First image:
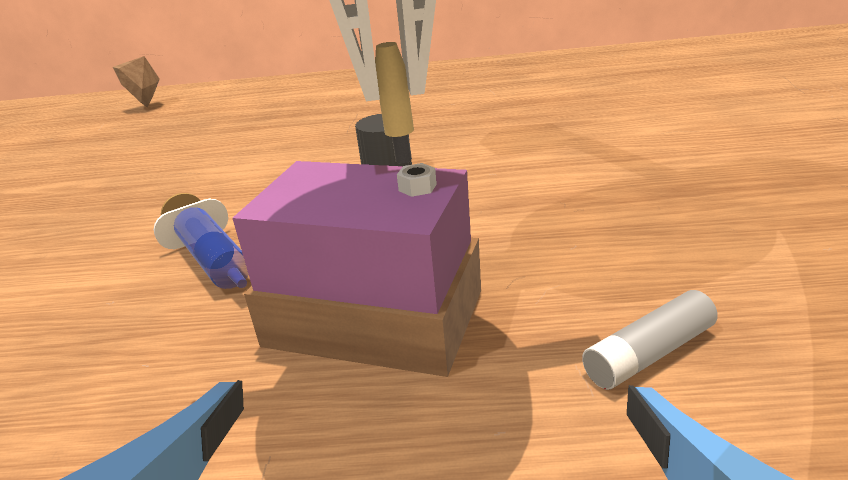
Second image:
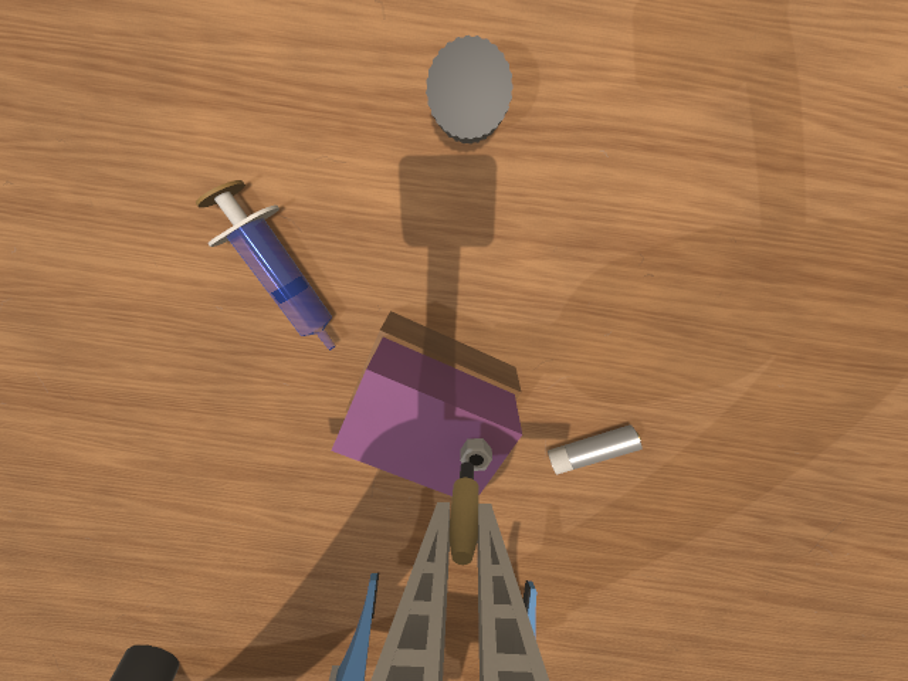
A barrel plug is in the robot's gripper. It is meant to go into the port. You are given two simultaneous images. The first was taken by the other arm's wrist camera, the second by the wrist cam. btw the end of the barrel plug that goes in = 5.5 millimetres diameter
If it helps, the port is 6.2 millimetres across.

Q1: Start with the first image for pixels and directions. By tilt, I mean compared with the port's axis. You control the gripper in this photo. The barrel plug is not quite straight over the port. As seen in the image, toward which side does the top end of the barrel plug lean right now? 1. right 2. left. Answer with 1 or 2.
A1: 2
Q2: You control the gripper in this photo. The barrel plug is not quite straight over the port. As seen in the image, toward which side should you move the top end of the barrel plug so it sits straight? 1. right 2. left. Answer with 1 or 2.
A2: 1
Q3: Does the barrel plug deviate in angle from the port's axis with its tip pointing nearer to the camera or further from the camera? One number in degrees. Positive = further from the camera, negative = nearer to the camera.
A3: 0.2
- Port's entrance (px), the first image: (416, 171)
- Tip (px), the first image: (404, 161)
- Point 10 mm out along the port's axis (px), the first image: (413, 143)
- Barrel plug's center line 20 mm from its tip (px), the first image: (395, 104)
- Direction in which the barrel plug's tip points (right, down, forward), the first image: [0.12, 0.84, 0.52]
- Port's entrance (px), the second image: (476, 460)
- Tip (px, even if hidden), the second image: (467, 465)
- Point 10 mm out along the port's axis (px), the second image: (476, 478)
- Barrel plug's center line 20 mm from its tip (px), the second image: (464, 507)
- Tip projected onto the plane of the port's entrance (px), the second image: (467, 458)
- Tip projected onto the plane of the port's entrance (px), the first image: (405, 172)
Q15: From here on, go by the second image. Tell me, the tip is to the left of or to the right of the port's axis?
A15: Left
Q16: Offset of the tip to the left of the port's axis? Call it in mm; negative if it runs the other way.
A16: 3.6
